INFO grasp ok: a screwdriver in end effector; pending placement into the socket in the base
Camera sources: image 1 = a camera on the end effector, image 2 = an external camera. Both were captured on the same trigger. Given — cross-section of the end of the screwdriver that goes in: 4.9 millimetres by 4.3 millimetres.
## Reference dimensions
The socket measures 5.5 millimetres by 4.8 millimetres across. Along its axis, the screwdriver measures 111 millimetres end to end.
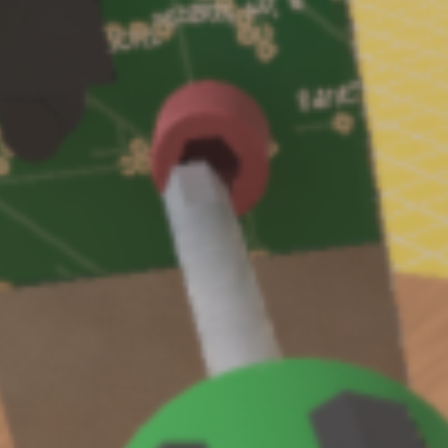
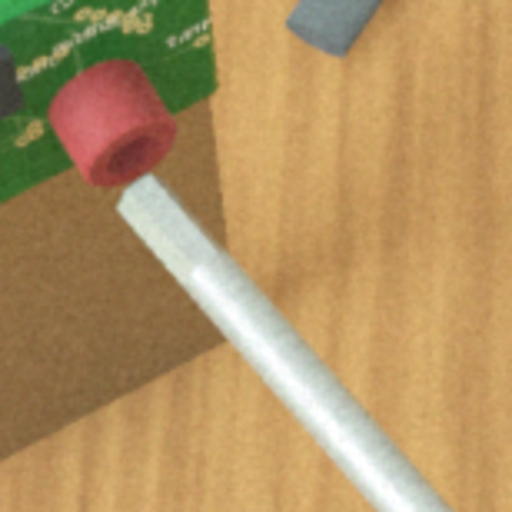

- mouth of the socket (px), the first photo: [209, 166]
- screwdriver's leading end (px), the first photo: [194, 190]
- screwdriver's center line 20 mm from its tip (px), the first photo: [220, 280]
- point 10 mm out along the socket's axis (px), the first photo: [202, 210]
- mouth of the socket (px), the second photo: [132, 155]
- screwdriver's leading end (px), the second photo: [137, 191]
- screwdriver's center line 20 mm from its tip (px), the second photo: [279, 354]
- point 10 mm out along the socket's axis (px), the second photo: [187, 244]
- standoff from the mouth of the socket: 3.0 mm
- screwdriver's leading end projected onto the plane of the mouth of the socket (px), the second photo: [121, 165]
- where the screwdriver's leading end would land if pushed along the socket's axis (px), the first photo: [196, 177]
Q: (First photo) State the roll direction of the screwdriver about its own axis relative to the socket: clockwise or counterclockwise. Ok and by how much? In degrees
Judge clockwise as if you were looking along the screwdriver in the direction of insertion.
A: 2° clockwise
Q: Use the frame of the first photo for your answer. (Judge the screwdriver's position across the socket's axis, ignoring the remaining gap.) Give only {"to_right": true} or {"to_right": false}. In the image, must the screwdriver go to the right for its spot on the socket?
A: {"to_right": true}
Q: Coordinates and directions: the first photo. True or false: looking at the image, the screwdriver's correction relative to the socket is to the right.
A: True
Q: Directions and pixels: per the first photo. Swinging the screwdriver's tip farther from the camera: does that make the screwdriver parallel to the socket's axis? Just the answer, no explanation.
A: no
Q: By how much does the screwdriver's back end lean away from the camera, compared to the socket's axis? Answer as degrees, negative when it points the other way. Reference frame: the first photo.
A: -3
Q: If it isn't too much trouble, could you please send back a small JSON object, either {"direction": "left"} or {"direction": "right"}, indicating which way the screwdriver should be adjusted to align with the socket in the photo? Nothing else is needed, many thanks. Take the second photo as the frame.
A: {"direction": "right"}
